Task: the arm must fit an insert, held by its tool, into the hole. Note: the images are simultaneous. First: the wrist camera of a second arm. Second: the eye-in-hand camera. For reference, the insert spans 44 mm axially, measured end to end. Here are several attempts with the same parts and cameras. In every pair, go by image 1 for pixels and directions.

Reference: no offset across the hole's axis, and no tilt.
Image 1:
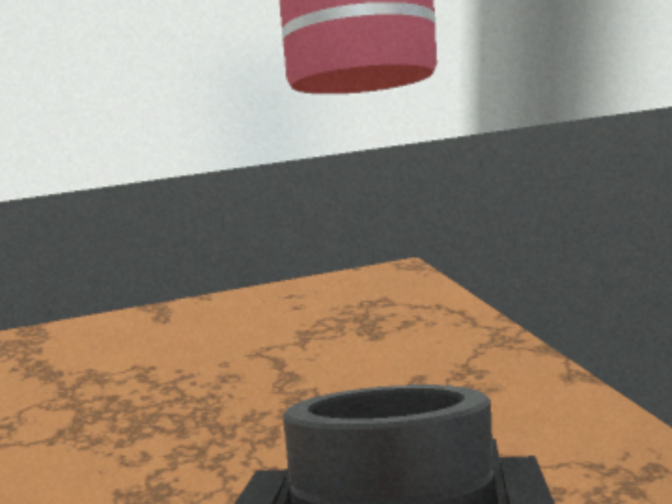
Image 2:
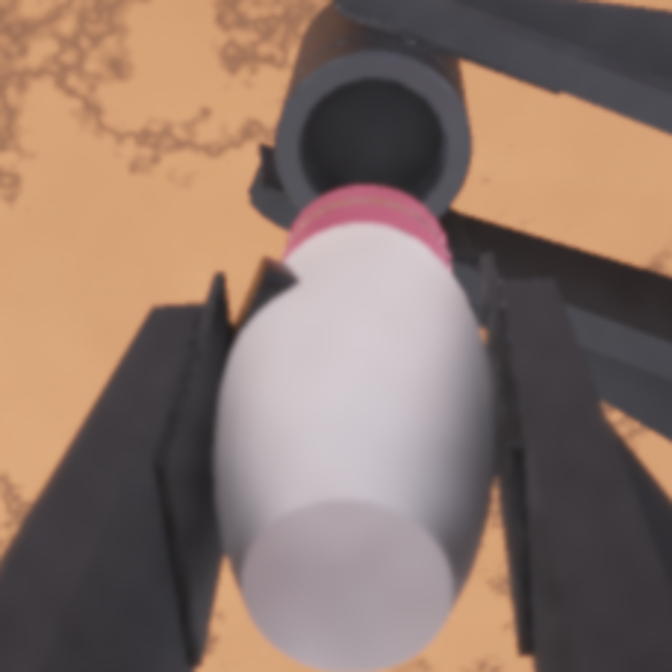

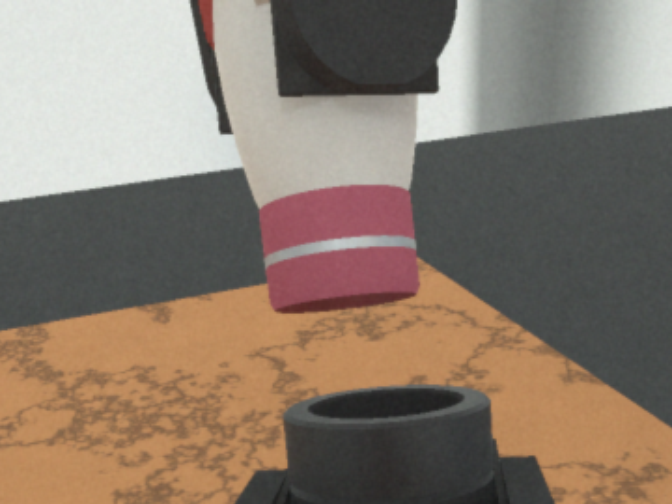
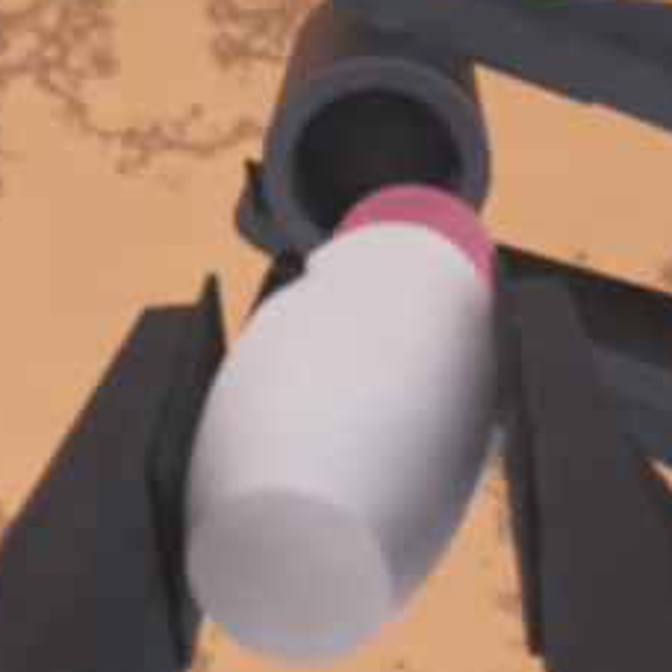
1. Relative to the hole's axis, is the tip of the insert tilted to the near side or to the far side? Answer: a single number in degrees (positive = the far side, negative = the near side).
-9.0
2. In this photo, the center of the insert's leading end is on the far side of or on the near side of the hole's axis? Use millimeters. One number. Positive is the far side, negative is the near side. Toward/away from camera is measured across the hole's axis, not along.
-4.5
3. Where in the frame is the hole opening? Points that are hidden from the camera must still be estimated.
(385, 402)
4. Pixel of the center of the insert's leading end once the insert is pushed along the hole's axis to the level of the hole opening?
(354, 413)

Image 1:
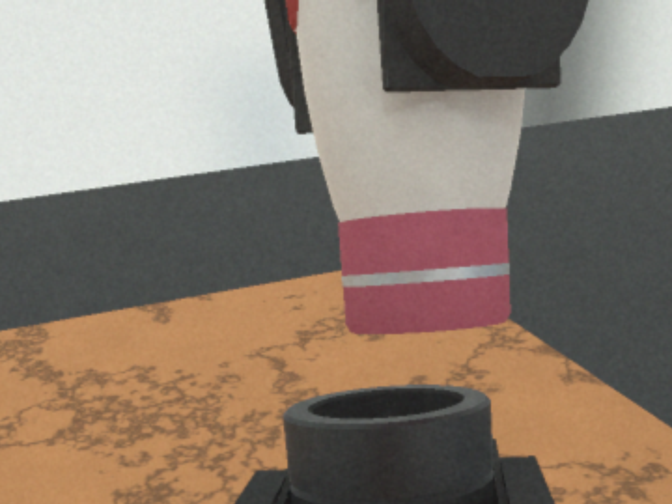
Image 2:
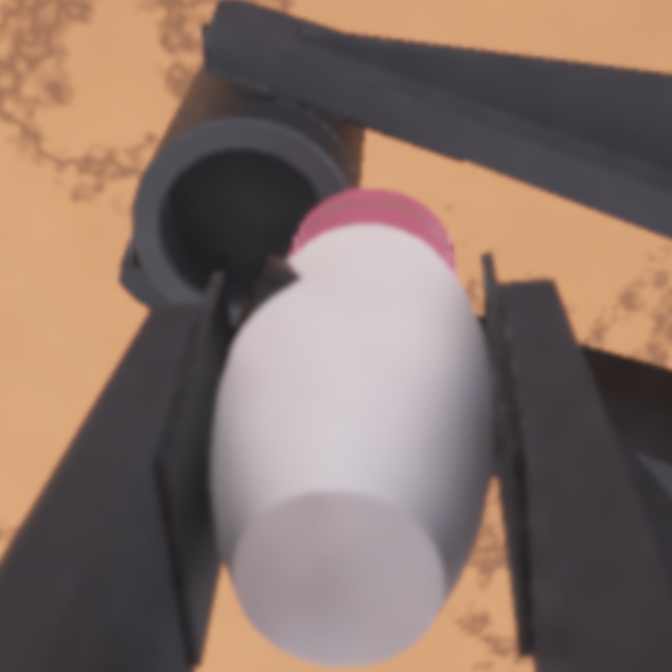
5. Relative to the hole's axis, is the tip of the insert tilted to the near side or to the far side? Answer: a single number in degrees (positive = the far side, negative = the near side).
-1.5
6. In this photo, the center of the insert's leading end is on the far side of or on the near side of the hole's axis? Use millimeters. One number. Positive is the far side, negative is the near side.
-10.7
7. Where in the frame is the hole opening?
(385, 402)
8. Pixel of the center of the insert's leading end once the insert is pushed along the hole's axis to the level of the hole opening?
(433, 421)
